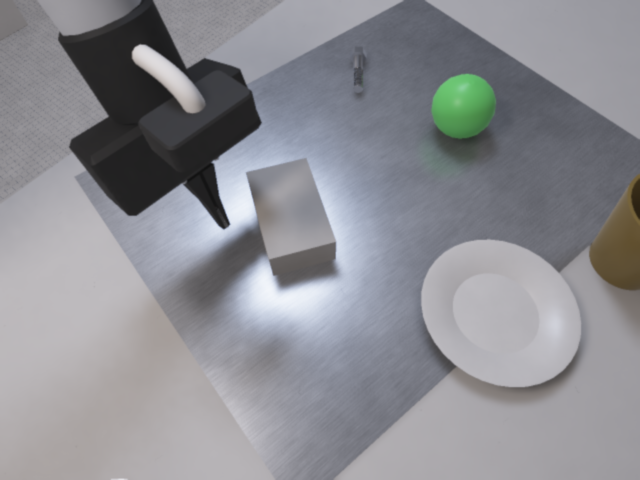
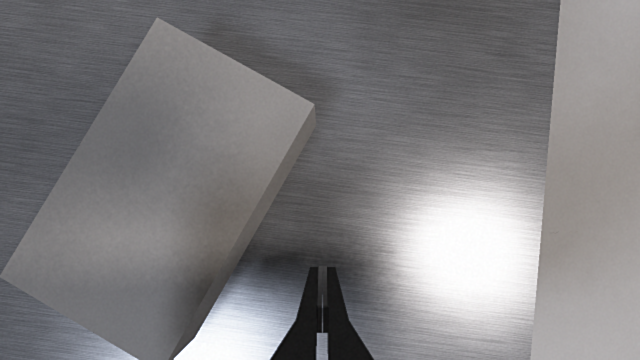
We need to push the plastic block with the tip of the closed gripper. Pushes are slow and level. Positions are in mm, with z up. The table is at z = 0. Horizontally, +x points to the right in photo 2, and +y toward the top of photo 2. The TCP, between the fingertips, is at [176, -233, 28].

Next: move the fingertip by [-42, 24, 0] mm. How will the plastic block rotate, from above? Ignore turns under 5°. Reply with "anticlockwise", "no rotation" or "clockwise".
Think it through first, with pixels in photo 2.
The push goes from [322, 277] to [206, 209].
In photo 2, it goes mostly left.
The center of mass is at [177, 191]. Projected to the push's height, it's at [167, 190].
The push's line passes through the center of mass.
Pushing left, through the center of mass, slides it with almost no turn.
Answer: no rotation

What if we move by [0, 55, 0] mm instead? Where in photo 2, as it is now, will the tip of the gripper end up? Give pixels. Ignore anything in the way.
[322, 125]
